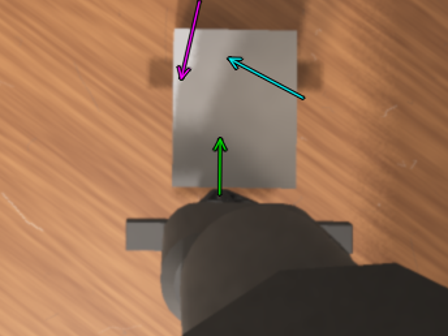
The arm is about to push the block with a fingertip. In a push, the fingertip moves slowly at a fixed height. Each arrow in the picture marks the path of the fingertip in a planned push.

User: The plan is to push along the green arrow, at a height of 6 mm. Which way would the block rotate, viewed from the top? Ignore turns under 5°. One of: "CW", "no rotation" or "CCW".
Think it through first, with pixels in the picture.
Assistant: The push goes from [219, 194] to [220, 139].
In the picture, it goes mostly up.
The center of mass is at [226, 105]. Projected to the push's height, it's at [221, 103].
The push's line passes through the center of mass.
Pushing up, through the center of mass, slides it with almost no turn.
Answer: no rotation
